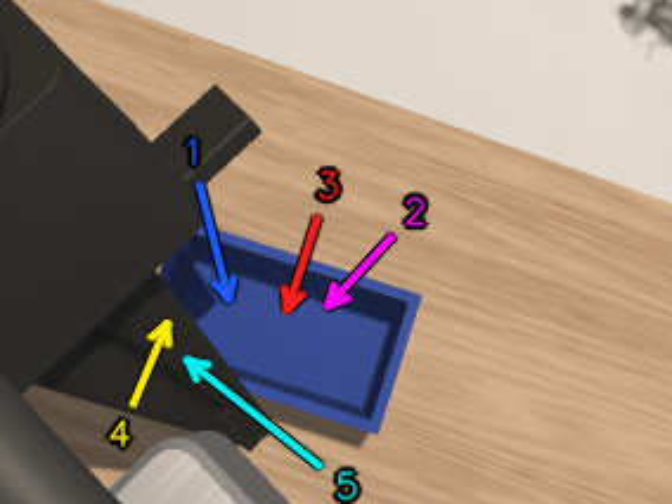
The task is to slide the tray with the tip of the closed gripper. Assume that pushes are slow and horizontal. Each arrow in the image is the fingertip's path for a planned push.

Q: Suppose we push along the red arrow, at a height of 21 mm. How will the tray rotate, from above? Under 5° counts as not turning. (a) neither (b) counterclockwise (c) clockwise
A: a
